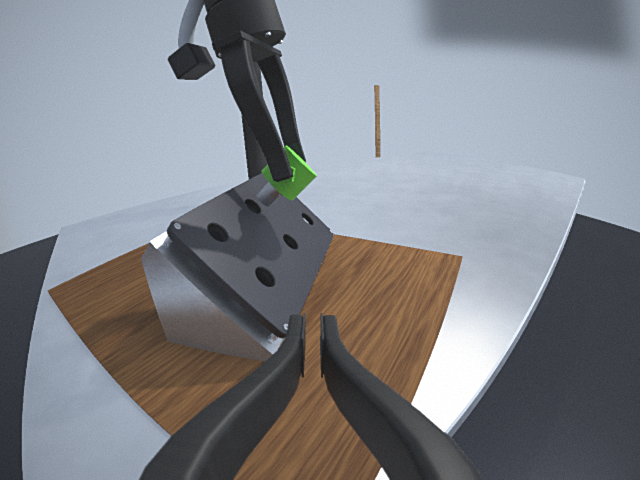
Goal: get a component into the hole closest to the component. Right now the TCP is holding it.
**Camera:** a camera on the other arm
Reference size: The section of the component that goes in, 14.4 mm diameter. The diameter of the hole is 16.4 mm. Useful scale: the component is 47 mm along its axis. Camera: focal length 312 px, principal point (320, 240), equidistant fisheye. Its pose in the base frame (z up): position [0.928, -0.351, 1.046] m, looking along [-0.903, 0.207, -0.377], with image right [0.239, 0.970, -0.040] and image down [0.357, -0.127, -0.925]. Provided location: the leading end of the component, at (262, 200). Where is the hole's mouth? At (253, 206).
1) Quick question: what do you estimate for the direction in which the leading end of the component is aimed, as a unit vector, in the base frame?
[-0.11, -0.73, -0.67]
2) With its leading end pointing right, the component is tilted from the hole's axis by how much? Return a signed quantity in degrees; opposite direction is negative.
-3
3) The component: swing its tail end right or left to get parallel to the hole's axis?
left
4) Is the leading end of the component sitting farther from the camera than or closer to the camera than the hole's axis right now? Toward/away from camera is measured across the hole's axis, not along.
closer
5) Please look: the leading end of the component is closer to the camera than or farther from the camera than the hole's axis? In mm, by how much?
closer, 7.1 mm
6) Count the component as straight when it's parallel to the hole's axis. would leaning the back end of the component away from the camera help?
no
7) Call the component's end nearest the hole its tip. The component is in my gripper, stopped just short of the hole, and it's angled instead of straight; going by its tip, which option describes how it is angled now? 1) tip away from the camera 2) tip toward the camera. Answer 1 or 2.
2
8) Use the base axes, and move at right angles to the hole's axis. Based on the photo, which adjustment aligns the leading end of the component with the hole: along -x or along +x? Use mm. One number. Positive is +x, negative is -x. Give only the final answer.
-7.3
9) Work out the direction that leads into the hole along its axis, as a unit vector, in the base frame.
[-0.30, -0.64, -0.70]
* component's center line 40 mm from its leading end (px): (295, 166)
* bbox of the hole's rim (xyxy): [245, 199, 260, 213]
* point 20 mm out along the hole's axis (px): (266, 190)
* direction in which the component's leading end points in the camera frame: [-0.71, 0.68, 0.20]
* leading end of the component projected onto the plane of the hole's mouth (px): (253, 211)
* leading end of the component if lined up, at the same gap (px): (262, 195)
